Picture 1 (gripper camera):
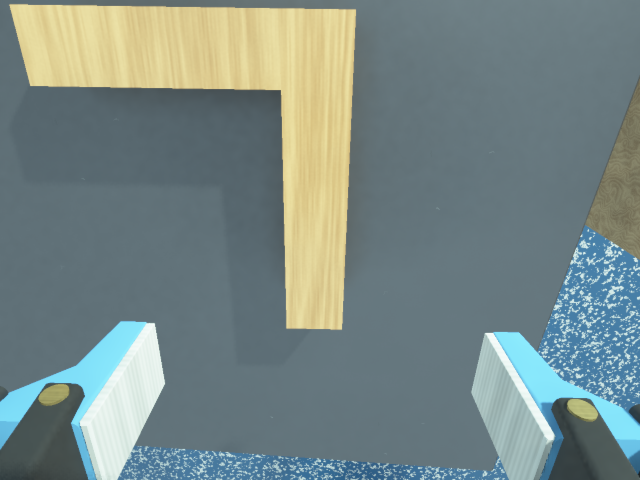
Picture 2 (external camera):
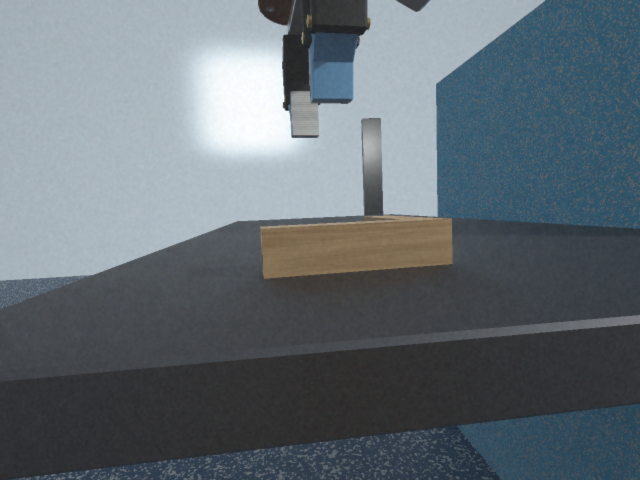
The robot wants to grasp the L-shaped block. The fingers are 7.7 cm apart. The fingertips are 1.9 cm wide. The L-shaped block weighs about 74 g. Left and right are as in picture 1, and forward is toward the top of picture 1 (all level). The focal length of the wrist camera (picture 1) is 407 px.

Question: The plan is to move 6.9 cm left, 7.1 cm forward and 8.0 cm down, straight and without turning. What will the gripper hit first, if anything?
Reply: The L-shaped block
